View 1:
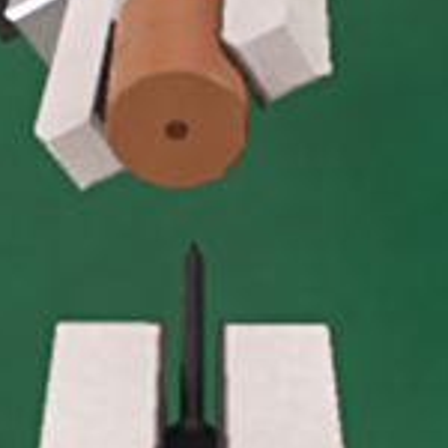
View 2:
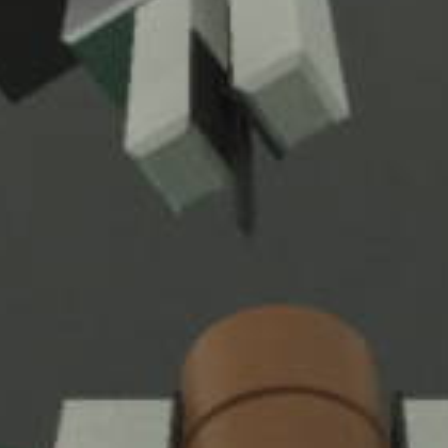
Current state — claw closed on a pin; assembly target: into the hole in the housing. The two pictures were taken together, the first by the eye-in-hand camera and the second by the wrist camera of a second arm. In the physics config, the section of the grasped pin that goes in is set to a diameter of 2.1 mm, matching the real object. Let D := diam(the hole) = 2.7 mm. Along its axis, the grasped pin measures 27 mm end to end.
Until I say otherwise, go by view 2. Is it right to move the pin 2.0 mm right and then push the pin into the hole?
Yes. It's already straight, so go ahead.
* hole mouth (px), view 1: (176, 130)
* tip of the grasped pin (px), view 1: (193, 241)
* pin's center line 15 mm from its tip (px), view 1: (192, 345)
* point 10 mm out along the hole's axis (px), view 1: (175, 181)
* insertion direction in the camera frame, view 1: [0.01, -0.61, 0.79]
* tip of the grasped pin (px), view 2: (246, 240)
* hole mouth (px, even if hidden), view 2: (278, 378)
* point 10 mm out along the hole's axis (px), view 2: (272, 305)
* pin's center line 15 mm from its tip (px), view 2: (242, 158)
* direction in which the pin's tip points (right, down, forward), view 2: [0.05, 0.60, -0.80]
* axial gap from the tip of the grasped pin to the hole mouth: 21.1 mm
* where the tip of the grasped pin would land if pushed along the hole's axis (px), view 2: (254, 383)
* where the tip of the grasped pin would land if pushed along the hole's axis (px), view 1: (194, 126)

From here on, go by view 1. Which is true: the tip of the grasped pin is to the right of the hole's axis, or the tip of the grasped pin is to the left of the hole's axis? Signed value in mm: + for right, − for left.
1.9
